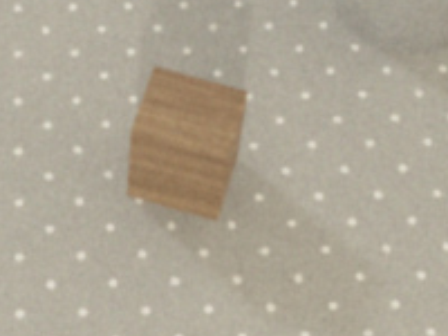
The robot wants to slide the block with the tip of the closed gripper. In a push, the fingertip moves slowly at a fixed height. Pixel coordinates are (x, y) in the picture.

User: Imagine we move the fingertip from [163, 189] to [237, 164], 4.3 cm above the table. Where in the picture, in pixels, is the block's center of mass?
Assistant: [186, 144]

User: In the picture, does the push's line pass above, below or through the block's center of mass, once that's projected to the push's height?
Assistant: Below it

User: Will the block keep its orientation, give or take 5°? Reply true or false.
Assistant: false
